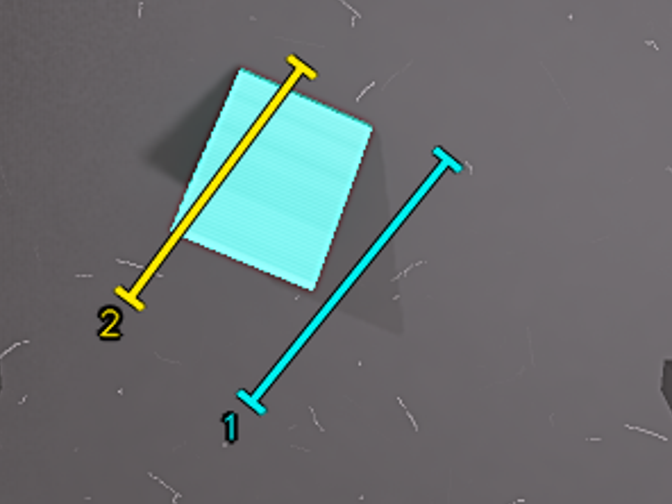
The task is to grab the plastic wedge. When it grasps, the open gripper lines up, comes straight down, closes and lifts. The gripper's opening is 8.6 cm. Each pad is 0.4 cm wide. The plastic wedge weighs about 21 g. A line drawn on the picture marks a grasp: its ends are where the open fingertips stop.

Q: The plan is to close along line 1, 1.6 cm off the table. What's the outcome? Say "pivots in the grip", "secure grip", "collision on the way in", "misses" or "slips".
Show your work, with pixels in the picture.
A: Open fingertips: [251, 402] and [447, 159]
Way in: clear.
Between the pads: nothing. They close 0.8 cm to the side of it.
Answer: misses
